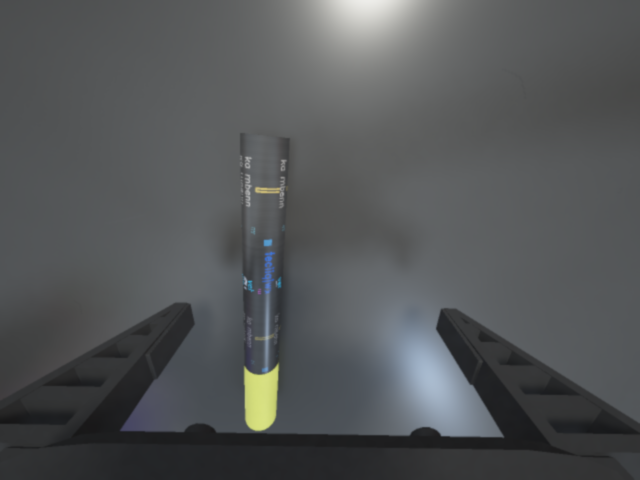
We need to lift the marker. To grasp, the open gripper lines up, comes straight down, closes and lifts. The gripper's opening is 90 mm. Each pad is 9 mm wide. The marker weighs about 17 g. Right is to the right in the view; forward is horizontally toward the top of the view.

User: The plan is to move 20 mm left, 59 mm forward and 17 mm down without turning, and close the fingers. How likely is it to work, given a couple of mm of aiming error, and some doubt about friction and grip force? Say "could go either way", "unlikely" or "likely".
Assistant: likely

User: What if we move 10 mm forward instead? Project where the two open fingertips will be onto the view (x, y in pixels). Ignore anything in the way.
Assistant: [187, 289] and [443, 295]

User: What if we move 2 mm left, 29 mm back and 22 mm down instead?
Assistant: [220, 332] and [402, 335]
